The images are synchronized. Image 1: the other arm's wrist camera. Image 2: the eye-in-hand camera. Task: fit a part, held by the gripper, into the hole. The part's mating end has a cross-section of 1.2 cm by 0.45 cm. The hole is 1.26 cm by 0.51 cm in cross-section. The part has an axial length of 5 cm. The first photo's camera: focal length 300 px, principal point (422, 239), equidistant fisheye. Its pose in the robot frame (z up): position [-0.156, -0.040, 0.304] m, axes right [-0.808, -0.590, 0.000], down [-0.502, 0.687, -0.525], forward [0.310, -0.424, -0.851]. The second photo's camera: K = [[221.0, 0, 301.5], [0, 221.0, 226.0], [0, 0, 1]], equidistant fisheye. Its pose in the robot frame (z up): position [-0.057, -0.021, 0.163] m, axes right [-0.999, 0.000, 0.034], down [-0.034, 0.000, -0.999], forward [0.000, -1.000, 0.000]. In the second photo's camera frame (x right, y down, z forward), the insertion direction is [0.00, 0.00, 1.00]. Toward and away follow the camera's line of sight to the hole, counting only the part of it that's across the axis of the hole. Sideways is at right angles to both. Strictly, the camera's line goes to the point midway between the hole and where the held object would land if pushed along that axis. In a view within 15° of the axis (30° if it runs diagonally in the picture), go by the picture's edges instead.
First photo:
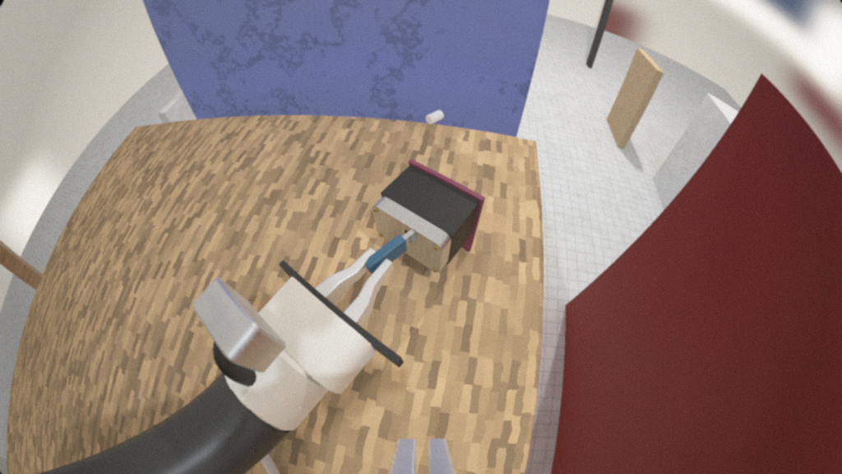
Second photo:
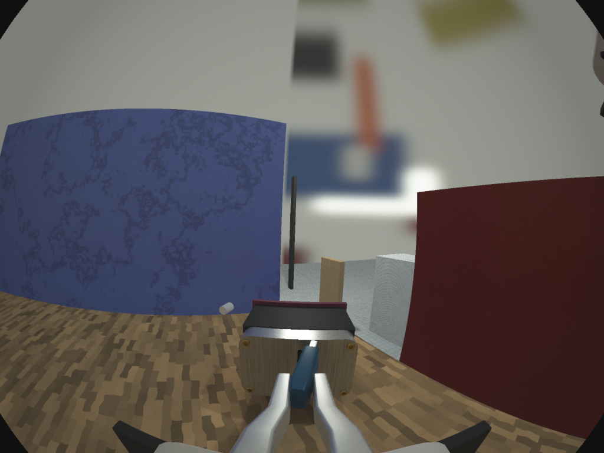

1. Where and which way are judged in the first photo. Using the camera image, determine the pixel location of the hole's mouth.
(407, 234)
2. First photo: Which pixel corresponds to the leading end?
(413, 234)
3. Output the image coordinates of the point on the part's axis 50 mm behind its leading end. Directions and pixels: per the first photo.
(368, 268)
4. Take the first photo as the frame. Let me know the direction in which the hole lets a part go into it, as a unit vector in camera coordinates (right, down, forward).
[0.59, -0.69, 0.42]
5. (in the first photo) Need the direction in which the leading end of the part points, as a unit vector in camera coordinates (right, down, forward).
[0.74, -0.57, 0.36]
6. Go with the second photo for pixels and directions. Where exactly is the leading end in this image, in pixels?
(314, 348)
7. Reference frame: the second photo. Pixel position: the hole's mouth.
(301, 357)
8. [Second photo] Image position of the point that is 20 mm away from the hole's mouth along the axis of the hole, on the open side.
(301, 375)
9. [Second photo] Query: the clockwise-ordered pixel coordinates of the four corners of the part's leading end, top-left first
(310, 340), (317, 340), (317, 355), (310, 355)
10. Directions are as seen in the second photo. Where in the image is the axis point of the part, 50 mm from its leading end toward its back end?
(297, 399)
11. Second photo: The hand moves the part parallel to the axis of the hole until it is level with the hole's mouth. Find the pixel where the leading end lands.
(314, 347)
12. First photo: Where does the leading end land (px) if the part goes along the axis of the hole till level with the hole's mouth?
(414, 233)
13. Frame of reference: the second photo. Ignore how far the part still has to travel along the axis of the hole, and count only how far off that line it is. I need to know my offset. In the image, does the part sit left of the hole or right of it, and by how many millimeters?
Right of it, 8.7 mm
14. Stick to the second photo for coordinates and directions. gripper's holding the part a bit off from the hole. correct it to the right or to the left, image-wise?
to the left
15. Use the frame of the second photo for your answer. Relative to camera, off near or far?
Near
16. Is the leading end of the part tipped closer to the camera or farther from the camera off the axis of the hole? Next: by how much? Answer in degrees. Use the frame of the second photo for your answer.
Farther, 1 degree
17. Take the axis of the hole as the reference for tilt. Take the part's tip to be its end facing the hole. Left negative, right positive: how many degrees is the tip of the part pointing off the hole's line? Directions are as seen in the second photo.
11°
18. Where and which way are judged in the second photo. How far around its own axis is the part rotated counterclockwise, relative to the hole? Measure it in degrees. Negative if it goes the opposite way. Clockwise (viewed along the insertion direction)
+2
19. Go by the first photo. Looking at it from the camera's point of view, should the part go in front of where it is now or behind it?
behind
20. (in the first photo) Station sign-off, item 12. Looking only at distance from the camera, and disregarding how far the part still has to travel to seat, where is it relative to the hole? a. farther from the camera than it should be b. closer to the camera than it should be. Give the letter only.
b
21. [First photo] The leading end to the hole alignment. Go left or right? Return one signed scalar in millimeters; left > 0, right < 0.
+4.3
